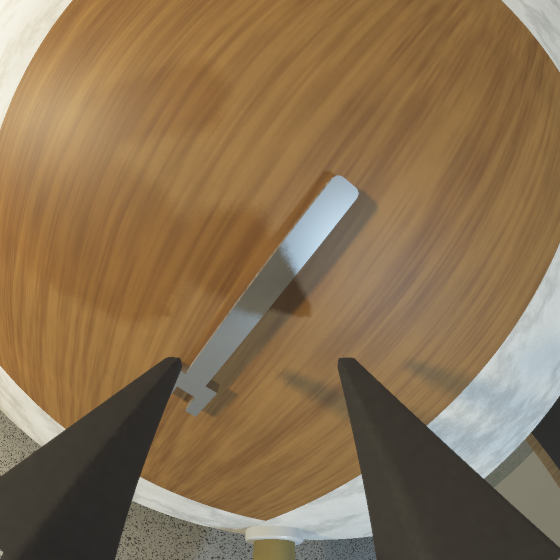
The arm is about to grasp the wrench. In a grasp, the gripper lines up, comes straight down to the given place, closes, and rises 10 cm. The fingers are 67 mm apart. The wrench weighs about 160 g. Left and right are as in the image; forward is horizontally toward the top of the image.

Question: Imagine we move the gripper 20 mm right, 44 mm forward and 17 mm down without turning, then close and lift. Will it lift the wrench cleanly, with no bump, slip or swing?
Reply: No.

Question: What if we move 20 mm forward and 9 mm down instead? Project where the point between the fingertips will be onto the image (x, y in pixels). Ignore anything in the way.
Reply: (257, 311)

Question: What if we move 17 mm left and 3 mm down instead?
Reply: (218, 358)

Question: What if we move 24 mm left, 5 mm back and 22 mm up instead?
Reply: (187, 407)
